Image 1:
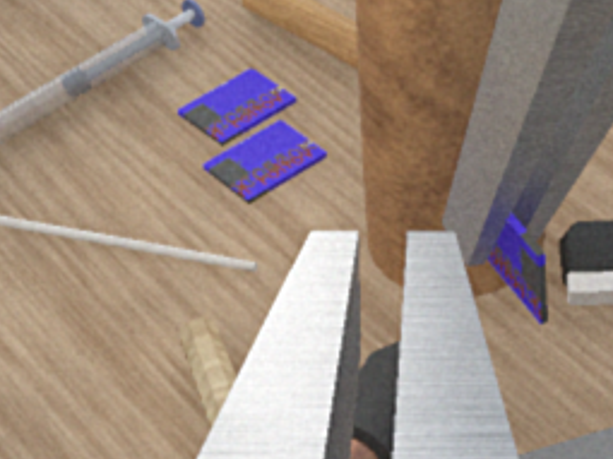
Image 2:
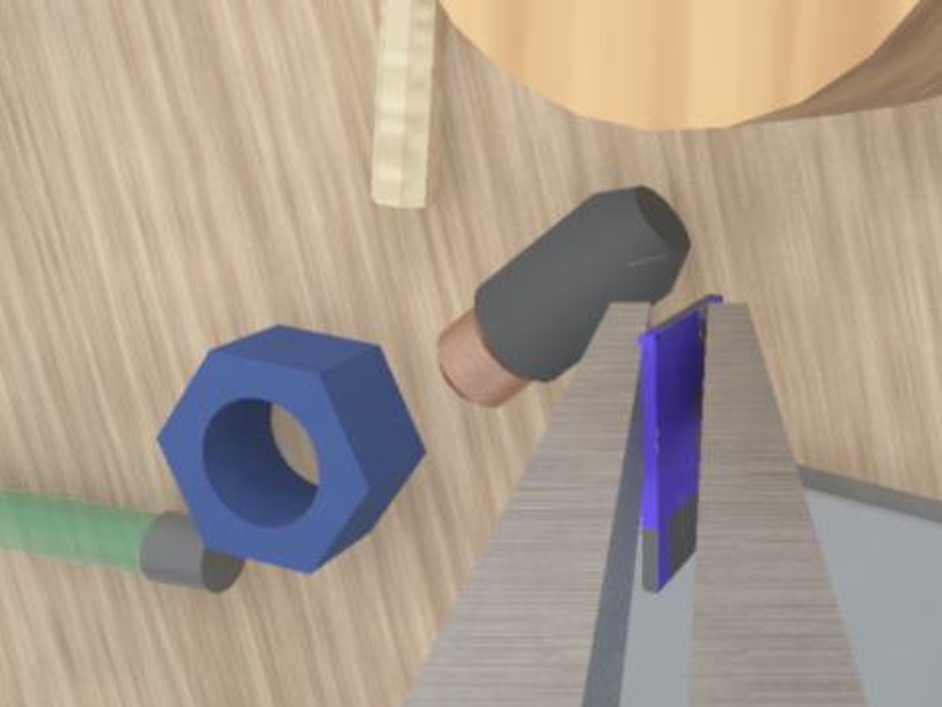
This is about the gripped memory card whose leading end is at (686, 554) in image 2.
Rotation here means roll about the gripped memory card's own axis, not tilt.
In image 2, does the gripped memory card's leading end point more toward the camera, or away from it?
away
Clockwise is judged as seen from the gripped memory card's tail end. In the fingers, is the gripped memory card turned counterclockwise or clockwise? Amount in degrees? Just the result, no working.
clockwise, 19°
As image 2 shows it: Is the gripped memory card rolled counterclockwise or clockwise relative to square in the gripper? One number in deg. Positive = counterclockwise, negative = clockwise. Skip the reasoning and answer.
-19
